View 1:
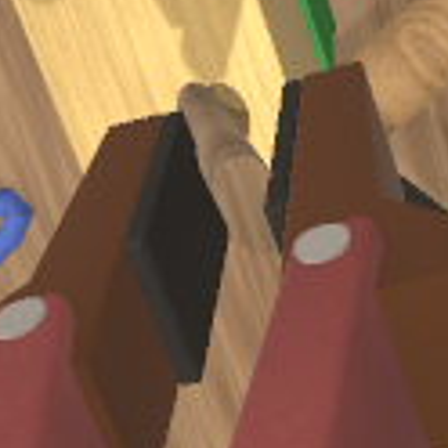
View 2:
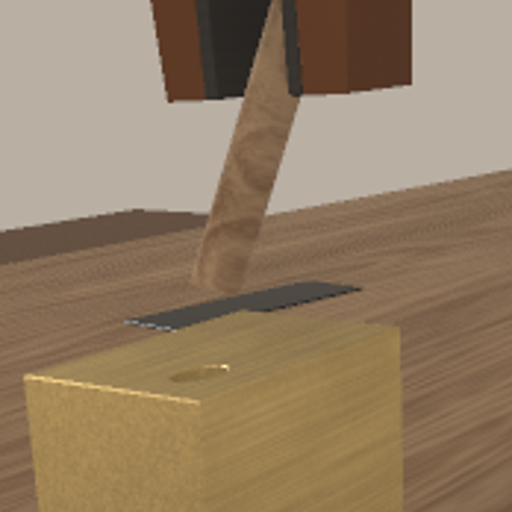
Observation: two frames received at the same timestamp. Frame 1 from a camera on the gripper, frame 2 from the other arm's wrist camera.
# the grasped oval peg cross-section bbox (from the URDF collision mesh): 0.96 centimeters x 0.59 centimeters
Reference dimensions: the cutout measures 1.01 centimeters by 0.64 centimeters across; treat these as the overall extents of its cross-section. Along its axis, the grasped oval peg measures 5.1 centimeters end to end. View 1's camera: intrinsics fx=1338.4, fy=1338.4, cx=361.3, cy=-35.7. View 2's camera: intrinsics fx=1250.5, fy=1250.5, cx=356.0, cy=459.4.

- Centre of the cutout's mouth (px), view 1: [225, 116]
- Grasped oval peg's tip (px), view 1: [200, 117]
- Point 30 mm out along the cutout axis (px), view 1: [202, 227]
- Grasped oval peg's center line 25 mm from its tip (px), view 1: [222, 153]
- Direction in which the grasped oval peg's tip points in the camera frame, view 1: [-0.21, -0.05, 0.98]
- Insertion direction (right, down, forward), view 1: [-0.01, -0.33, 0.95]
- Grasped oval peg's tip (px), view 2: [216, 286]
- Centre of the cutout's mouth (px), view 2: [198, 373]
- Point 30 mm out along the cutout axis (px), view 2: [183, 154]
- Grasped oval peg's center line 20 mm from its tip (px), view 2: [257, 148]
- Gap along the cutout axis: 11.3 mm
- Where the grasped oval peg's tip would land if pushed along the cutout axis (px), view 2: [220, 364]
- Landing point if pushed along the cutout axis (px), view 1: [209, 81]

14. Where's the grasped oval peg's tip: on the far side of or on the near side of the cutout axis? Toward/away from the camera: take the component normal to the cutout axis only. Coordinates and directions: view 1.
Near side

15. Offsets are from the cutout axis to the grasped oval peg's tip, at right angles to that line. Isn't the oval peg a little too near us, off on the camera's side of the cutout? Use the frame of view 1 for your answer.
Yes

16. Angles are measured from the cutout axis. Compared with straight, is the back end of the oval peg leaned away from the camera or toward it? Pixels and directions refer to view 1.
Toward the camera

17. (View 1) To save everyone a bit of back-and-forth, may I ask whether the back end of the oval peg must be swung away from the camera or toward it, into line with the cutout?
Away

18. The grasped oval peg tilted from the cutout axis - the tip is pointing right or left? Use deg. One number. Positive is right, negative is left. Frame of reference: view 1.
-8

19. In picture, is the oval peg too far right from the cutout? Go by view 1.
No

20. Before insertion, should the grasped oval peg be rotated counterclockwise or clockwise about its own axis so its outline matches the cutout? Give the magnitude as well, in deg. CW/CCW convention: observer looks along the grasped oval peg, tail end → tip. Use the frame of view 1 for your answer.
0°

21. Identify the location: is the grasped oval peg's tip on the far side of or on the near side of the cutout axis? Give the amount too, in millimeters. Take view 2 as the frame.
Far side, 4.6 mm

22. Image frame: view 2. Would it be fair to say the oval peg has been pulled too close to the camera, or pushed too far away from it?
pushed

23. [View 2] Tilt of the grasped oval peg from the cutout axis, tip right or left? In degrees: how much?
Left, 20°

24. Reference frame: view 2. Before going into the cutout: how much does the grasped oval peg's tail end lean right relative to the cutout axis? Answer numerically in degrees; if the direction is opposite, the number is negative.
20
